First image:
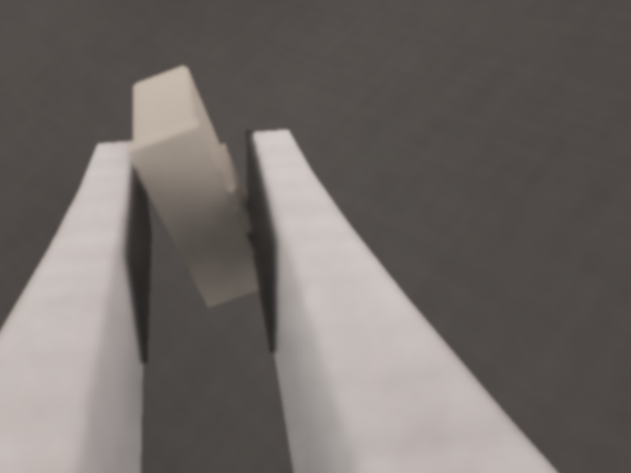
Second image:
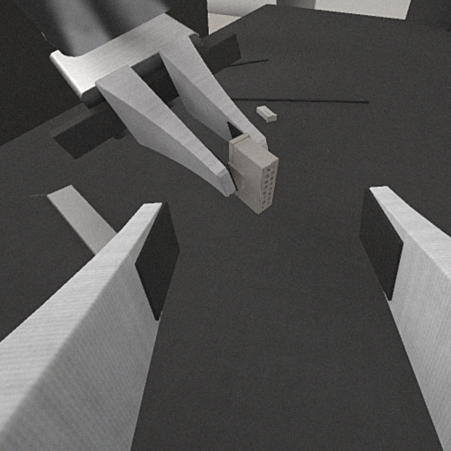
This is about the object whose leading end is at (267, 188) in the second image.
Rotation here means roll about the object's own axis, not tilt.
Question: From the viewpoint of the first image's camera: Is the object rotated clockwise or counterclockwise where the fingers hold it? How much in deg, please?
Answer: Counterclockwise, 17 deg
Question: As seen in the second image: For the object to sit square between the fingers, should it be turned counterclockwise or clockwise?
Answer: Counterclockwise
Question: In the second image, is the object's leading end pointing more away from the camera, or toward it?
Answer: Toward
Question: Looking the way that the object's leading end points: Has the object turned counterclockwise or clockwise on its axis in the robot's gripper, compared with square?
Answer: Counterclockwise
